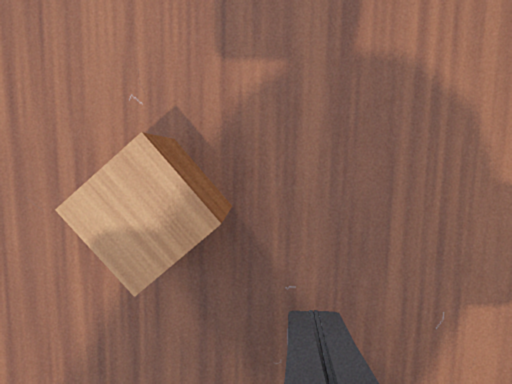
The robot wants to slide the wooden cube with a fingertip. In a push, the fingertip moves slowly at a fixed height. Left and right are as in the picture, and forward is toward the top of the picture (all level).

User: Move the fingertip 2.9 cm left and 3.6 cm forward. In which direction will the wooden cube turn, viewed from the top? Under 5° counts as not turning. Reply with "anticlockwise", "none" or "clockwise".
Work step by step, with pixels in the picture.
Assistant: The push goes from (312, 316) to (203, 185).
In the picture, it goes mostly up.
The center of mass is at (156, 207).
The push's line passes right of the center of mass.
Pushing up, right of the center of mass, turns it counterclockwise.
Answer: anticlockwise

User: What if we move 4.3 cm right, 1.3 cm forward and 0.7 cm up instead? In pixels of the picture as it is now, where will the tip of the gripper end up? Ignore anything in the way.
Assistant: (494, 282)
